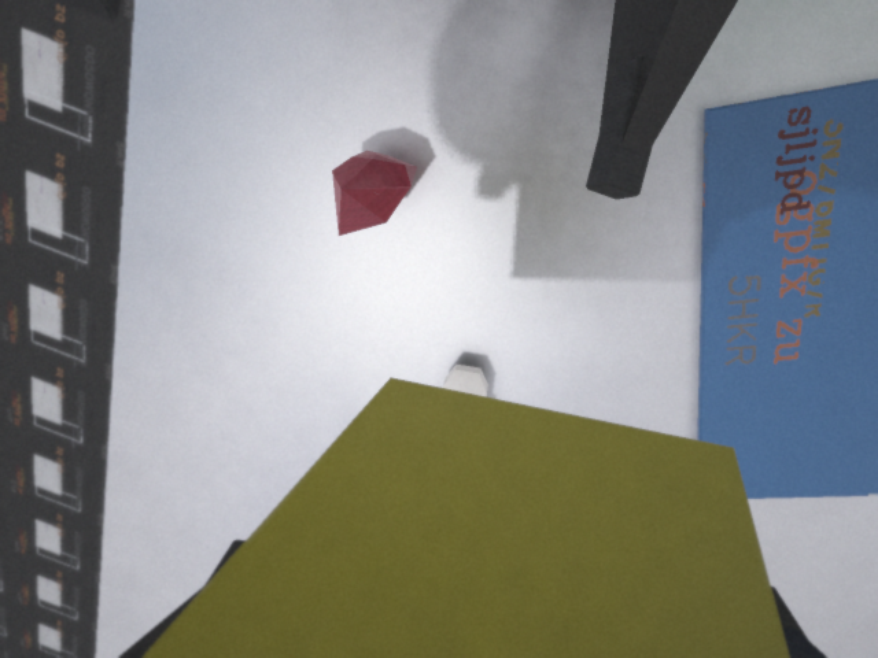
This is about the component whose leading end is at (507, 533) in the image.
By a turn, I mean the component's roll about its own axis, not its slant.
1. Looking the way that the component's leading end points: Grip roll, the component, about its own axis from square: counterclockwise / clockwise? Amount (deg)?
Counterclockwise, 14 degrees
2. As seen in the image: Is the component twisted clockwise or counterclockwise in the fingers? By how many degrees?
Clockwise, 14 degrees
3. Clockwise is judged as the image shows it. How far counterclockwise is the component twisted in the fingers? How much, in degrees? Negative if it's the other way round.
-14
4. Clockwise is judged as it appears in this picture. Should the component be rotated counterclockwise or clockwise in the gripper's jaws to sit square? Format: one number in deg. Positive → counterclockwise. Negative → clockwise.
14
